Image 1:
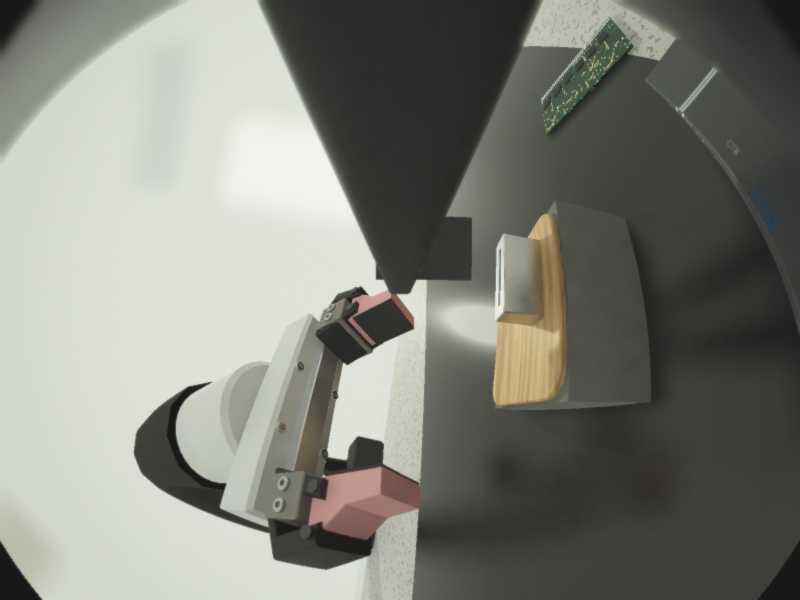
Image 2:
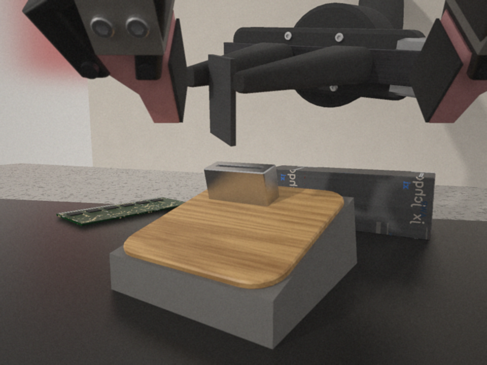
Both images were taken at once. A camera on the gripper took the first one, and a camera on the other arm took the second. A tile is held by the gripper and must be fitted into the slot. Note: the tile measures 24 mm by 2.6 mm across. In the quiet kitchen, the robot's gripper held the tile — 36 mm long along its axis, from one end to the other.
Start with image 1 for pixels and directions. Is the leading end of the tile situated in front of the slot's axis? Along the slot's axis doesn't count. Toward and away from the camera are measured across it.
no

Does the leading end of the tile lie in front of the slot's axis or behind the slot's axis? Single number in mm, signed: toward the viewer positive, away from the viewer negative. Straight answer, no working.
-2.4

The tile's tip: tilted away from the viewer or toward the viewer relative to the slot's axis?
away

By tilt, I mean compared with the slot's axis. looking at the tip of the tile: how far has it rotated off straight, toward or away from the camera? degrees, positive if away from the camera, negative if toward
+6°

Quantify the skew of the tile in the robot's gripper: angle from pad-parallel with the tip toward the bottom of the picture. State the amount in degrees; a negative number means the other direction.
0

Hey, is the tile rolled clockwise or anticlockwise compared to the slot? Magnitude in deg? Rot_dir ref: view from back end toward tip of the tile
31° clockwise

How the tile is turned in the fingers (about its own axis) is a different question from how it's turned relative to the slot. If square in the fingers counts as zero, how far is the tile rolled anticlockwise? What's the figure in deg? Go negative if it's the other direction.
-31

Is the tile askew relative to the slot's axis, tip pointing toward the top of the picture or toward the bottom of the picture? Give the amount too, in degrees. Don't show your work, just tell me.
7° up

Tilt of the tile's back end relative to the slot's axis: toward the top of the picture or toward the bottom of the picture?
down
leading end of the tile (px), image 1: (471, 248)
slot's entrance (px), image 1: (499, 276)
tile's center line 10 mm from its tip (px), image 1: (445, 248)
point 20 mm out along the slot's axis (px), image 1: (448, 268)
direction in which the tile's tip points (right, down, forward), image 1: [1.00, 0.00, 0.00]
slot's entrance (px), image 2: (238, 166)
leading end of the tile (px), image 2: (222, 139)
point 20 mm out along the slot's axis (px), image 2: (232, 123)
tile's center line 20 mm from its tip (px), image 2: (221, 95)
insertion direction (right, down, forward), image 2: [0.14, 0.93, 0.34]
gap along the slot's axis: 12.1 mm
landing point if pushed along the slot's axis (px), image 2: (226, 163)
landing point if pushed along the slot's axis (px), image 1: (501, 253)

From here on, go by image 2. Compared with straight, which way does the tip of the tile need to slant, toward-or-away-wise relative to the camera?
Toward the camera
